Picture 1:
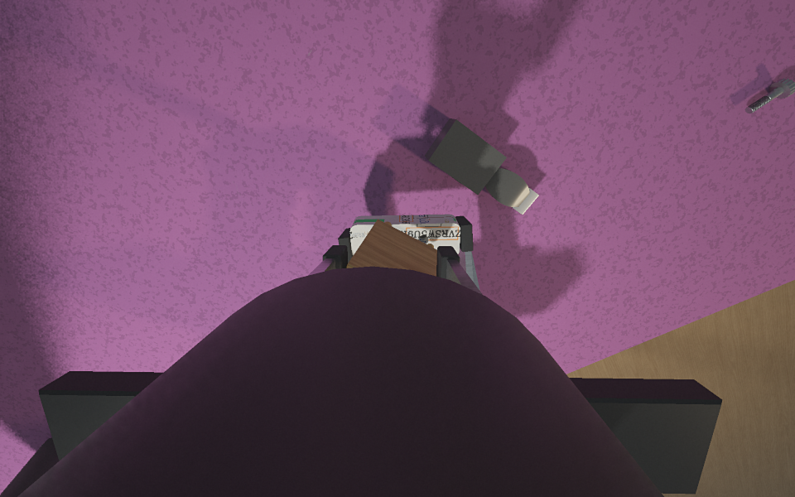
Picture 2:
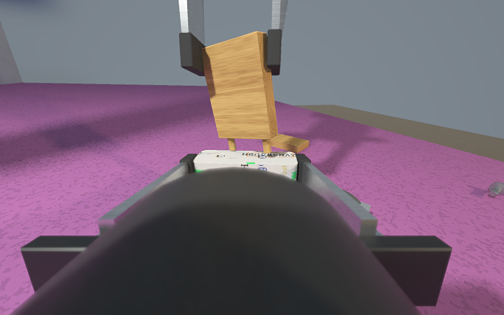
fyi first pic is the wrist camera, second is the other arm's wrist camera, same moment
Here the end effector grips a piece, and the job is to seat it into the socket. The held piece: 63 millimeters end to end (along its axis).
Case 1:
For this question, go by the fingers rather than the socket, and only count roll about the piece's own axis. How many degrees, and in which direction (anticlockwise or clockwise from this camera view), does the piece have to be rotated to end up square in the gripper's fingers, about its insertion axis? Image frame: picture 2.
26°, anticlockwise
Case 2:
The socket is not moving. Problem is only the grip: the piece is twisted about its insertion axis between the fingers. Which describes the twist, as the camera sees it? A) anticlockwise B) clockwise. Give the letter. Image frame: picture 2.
B
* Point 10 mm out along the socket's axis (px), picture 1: (399, 247)
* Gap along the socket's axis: 2.2 mm
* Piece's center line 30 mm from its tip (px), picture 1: (400, 259)
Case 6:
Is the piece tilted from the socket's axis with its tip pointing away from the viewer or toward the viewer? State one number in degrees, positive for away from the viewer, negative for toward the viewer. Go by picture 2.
-1
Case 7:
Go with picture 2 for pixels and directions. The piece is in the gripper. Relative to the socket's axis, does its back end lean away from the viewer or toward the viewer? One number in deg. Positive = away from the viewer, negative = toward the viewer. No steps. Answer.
1
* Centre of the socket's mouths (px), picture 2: (241, 156)
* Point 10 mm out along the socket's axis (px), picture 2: (240, 141)
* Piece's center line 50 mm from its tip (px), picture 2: (235, 67)
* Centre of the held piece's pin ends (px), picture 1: (408, 236)
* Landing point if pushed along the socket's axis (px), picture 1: (408, 234)
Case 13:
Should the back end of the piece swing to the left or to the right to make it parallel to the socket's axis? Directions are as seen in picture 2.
Right
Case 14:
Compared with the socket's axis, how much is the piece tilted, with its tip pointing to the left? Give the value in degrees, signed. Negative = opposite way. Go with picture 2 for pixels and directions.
-8
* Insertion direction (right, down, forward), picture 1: [0.02, -0.41, 0.91]
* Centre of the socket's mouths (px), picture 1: (400, 240)
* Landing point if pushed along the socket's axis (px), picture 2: (249, 154)
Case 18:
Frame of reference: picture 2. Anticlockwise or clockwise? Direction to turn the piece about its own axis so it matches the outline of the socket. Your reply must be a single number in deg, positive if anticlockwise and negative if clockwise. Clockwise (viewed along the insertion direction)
27
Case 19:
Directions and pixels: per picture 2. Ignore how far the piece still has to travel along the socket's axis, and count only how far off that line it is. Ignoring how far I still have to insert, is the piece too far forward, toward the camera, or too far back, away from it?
It's too far back.
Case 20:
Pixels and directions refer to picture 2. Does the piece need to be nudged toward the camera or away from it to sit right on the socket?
Toward it
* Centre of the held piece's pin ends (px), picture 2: (249, 151)
